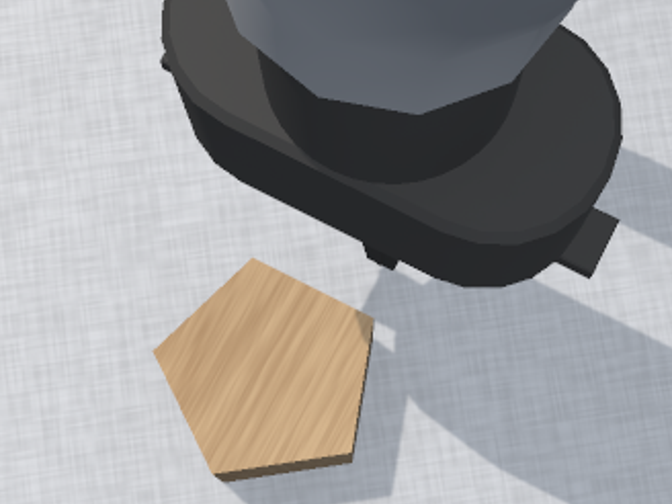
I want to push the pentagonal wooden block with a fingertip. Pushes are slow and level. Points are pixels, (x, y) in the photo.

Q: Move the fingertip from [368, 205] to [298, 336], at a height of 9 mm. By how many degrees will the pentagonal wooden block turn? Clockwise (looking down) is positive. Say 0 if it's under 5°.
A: 0
